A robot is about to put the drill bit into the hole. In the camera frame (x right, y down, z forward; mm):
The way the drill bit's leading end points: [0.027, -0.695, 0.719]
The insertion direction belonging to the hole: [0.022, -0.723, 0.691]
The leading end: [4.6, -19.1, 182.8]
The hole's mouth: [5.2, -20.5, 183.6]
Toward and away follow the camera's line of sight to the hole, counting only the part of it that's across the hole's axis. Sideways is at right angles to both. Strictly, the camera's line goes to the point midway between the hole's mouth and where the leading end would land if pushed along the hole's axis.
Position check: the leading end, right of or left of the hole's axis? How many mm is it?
left, 0.5 mm
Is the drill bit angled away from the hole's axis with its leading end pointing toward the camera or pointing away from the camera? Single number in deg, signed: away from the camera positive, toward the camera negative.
2
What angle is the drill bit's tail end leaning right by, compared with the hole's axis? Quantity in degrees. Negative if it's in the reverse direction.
0
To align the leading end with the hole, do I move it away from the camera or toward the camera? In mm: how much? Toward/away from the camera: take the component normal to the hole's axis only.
toward, 0.4 mm
